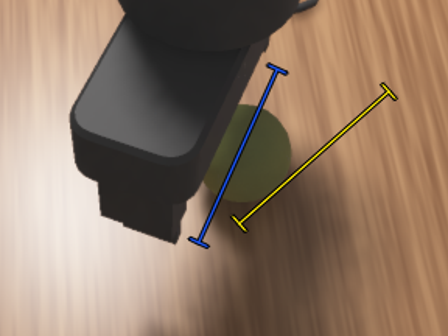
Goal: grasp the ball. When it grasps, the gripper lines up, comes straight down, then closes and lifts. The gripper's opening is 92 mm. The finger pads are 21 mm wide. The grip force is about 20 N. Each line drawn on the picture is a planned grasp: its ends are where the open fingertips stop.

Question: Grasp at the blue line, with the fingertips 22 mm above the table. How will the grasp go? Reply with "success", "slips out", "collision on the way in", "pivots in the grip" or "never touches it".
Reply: success
